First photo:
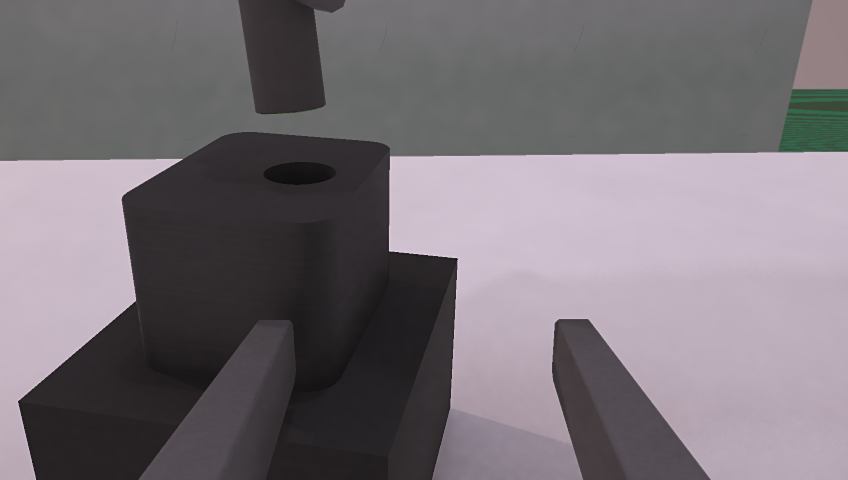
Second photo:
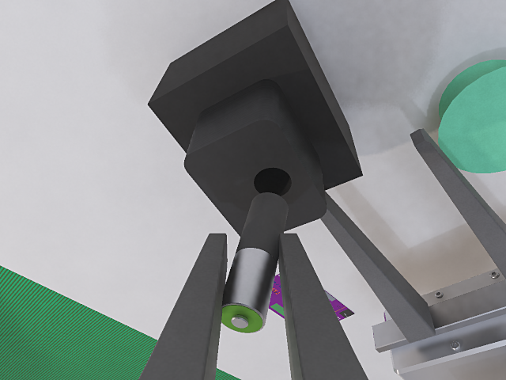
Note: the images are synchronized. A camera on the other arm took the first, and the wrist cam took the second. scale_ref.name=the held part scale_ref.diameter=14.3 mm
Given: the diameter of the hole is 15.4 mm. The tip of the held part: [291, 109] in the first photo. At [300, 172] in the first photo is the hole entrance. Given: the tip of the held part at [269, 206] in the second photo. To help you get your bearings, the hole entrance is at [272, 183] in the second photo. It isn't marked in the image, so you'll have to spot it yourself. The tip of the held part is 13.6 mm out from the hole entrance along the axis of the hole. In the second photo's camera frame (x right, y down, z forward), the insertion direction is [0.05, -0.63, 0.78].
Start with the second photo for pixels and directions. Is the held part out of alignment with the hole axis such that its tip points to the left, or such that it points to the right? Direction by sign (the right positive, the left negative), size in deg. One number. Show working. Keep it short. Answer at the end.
Tip at [269, 206]
50 mm back along its center line: [240, 319]
If it were straight, that would be at [267, 323]
The difference has a component of 27.0 px to the left
At about 3.52 px/mm, that's 27.0 / 3.52 = 7.7 mm
Its back end leans asin(7.7 / 50) = 9° that way, so its tip points to the right
=> 9

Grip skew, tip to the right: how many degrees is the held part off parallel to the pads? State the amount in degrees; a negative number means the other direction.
12

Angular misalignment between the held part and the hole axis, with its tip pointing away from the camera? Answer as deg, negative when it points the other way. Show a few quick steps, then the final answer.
Tip at [269, 206]
50 mm back along its center line: [240, 319]
If it were straight, that would be at [267, 323]
The difference has a component of 0.8 px nearer to the camera
At about 2.02 px/mm, that's 0.8 / 2.02 = 0.4 mm
Its back end leans asin(0.4 / 50) = 0° that way
=> 0
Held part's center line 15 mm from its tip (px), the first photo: [280, 33]
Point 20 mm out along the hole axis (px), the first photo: [296, 77]
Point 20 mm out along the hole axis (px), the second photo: [272, 216]
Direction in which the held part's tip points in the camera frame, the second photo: [0.20, -0.61, 0.77]
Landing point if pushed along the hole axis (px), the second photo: [270, 184]
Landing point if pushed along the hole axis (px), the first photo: [294, 172]
